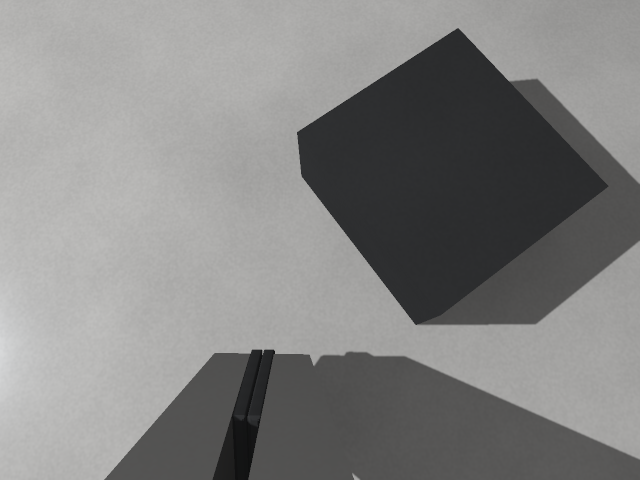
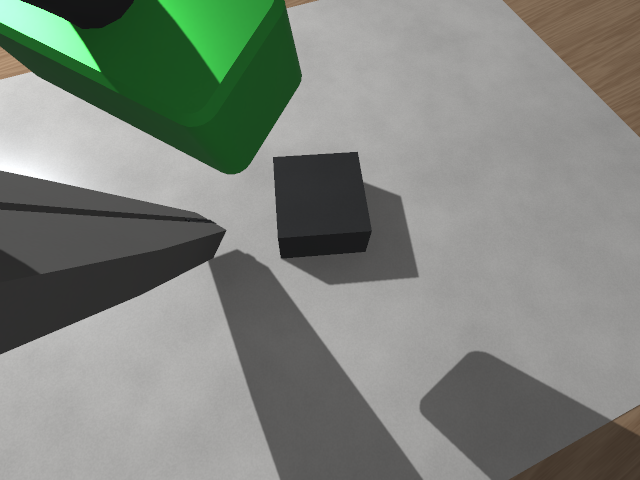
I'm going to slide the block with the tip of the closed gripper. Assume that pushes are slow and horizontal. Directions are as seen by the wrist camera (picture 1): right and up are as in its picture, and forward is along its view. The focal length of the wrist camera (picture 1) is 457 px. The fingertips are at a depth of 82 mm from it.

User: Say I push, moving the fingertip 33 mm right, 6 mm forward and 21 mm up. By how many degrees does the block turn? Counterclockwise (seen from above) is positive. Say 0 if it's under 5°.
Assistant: 26
